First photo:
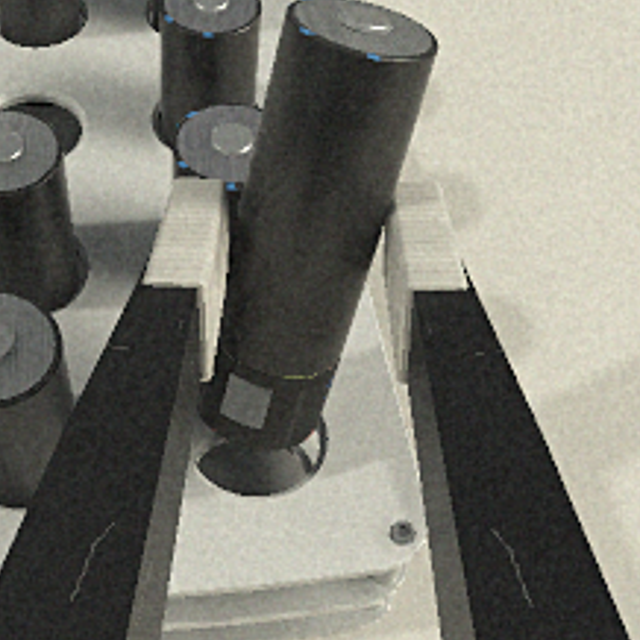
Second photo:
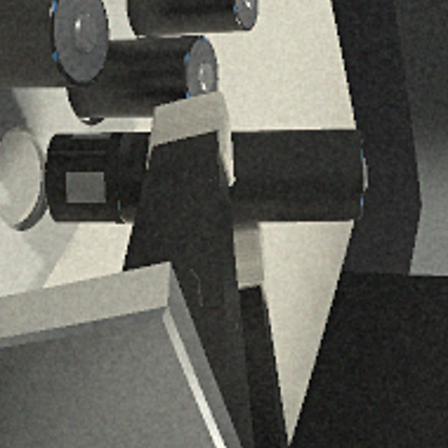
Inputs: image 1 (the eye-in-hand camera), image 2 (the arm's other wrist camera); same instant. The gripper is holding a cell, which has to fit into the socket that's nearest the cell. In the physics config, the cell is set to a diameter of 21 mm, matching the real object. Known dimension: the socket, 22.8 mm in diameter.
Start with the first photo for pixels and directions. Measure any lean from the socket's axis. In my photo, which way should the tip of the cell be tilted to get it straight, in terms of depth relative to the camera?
Away from the camera
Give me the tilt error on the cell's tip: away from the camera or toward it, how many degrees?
Toward the camera, 18°
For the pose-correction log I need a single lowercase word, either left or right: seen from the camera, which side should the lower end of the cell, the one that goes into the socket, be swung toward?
right
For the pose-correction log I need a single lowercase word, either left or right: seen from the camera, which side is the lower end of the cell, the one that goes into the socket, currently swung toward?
left
